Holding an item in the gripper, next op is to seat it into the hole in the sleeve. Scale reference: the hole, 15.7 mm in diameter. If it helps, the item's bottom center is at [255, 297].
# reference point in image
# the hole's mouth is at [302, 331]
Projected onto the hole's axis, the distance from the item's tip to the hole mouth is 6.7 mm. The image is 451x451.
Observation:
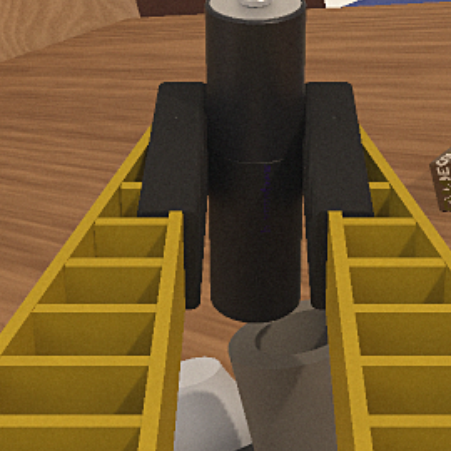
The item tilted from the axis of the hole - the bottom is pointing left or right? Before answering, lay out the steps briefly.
Bottom at [255, 297]
30 mm back along its center line: [255, 128]
If it were straight, that would be at [208, 118]
The difference has a component of 42.5 px right
At about 6.66 px/mm, that's 42.5 / 6.66 = 6.4 mm
Its upper end leans asin(6.4 / 30) = 12° that way, so its bottom points left
=> Left
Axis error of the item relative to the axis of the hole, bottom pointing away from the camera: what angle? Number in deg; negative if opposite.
+14
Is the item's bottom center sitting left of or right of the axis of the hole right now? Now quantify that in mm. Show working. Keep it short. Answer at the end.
Bottom at [255, 297], hole at [302, 331]
Gap along the axis ≈ 6.7 mm
Pushed straight in, it lands at [265, 336]
Its miss has a component of 37.2 px left
Scale that way ≈ 6.32 px/mm
Offset = 37.2 / 6.32 = 5.9 mm
=> 5.9 mm left
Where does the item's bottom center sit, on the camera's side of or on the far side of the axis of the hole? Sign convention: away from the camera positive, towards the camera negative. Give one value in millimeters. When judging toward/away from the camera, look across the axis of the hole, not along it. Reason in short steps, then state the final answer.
Bottom at [255, 297], hole at [302, 331]
Gap along the axis ≈ 6.7 mm
Pushed straight in, it lands at [265, 336]
Its miss has a component of 4.5 px away from the camera
Scale that way ≈ 2.57 px/mm
Offset = 4.5 / 2.57 = 1.8 mm
=> +1.8
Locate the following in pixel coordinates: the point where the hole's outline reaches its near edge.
[308, 351]
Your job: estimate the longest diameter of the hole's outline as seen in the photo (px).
99
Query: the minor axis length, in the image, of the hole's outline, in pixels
40
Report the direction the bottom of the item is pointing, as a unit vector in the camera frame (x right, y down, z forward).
[0.00, 0.91, 0.42]
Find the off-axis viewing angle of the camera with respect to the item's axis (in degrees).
55
